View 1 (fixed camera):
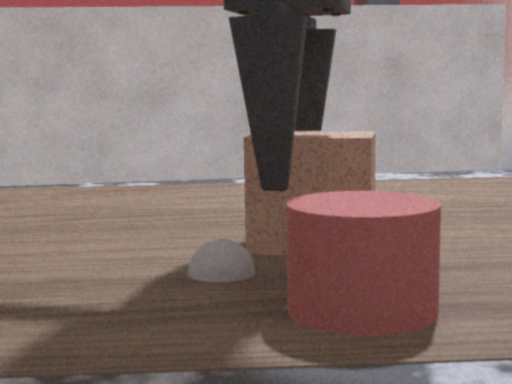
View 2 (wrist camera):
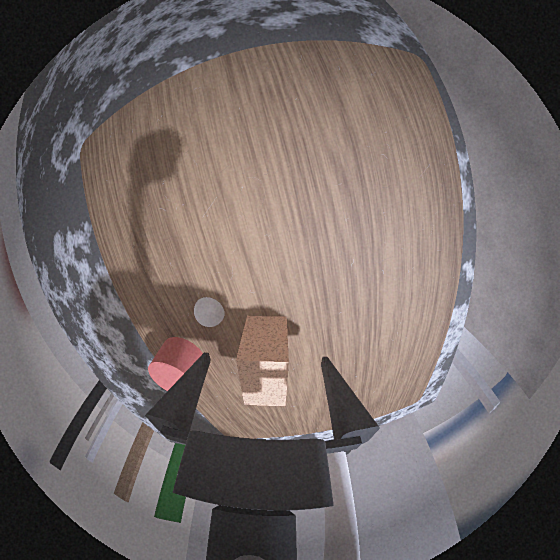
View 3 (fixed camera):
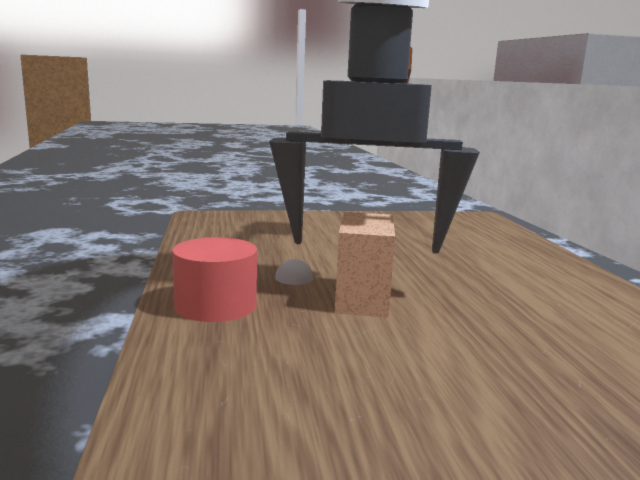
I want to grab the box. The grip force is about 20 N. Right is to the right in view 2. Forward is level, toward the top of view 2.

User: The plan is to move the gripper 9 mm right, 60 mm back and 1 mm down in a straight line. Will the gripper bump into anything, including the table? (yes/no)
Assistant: no
